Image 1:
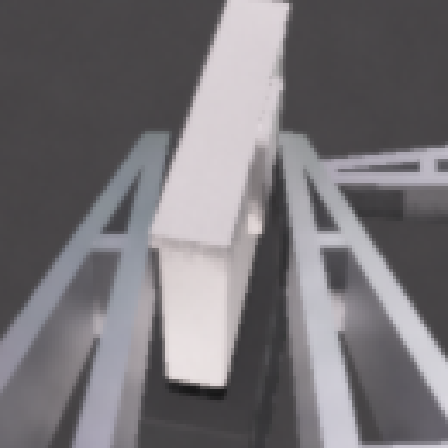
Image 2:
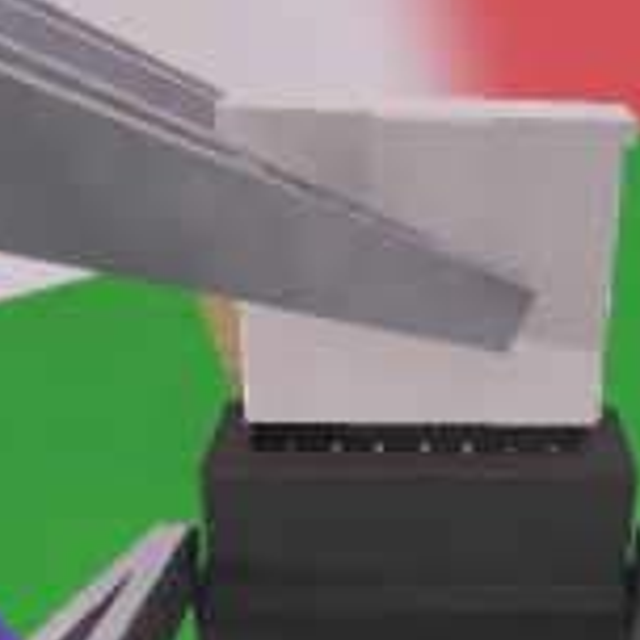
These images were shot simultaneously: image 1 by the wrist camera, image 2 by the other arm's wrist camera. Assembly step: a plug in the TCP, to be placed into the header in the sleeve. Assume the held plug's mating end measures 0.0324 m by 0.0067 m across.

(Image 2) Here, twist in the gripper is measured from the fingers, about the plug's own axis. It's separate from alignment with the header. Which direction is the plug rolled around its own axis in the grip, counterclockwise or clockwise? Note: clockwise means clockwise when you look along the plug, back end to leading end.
clockwise
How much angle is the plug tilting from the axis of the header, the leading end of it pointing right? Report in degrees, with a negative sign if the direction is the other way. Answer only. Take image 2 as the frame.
0
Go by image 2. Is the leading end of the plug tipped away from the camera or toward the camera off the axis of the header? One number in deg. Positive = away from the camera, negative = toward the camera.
0
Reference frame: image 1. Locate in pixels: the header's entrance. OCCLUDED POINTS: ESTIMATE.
(225, 270)
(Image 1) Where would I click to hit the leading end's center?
(226, 257)
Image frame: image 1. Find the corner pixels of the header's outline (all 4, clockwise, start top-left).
(226, 167), (273, 175), (225, 401), (165, 391)
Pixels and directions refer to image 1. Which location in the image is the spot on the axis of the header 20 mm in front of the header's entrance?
(228, 172)
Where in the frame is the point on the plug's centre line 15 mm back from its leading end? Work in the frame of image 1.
(227, 184)
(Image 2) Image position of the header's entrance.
(424, 434)
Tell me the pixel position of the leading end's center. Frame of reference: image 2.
(425, 408)
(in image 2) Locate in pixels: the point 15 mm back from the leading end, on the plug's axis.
(427, 260)
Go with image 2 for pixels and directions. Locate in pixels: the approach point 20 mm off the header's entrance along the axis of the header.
(428, 237)
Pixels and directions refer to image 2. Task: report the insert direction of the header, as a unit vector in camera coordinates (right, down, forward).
[-0.06, 0.92, 0.40]
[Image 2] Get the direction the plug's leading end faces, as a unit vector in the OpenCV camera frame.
[-0.05, 0.92, 0.40]
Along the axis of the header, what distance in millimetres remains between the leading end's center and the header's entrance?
3 mm
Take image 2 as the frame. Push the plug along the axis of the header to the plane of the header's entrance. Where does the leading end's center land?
(424, 434)
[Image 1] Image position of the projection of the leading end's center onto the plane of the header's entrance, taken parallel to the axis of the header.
(225, 270)
